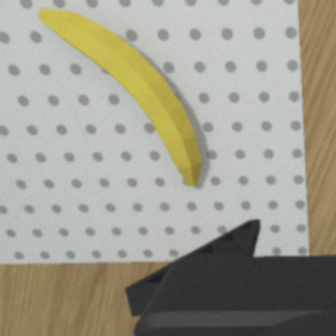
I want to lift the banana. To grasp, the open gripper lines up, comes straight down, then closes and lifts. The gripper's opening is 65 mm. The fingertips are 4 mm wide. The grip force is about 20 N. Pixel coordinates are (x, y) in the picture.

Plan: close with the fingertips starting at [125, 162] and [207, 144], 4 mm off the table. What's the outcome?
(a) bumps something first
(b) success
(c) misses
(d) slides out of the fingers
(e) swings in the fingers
b
